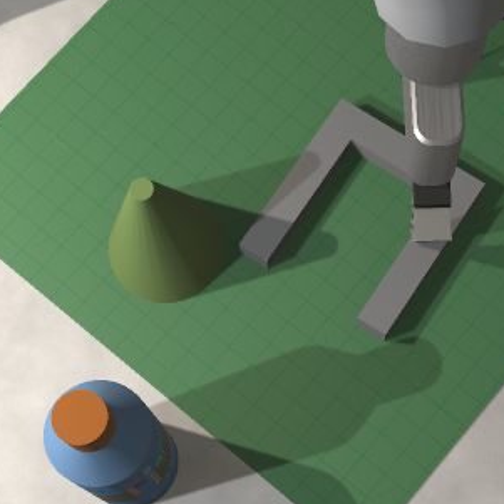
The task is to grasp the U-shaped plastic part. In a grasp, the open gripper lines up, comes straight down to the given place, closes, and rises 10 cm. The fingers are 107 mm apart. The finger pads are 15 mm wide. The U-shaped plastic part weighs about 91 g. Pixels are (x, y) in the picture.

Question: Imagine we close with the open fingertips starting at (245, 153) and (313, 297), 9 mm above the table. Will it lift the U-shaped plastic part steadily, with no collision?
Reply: Yes.
